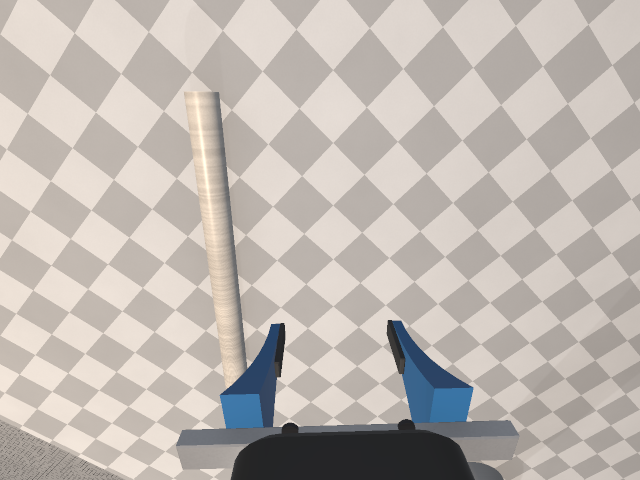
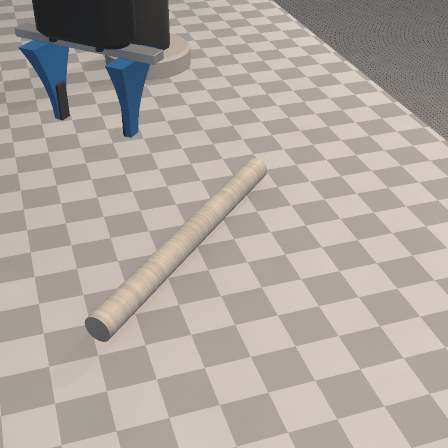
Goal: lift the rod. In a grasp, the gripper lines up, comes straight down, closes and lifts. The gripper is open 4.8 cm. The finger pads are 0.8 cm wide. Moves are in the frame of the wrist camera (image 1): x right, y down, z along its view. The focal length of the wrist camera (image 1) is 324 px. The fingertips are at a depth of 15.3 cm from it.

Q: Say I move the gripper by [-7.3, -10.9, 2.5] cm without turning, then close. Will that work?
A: Yes

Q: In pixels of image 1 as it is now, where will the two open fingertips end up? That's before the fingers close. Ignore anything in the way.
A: [157, 118] and [245, 115]

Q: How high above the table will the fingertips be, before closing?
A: 0.7 cm
